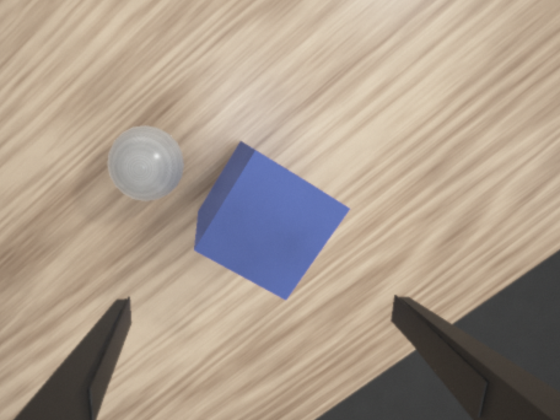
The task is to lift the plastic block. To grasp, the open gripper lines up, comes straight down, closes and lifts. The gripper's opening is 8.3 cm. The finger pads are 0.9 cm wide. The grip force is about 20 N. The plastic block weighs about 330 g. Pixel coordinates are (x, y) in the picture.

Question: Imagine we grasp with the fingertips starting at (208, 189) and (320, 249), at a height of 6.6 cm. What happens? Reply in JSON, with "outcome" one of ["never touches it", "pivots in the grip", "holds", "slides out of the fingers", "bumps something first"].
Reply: {"outcome": "holds"}
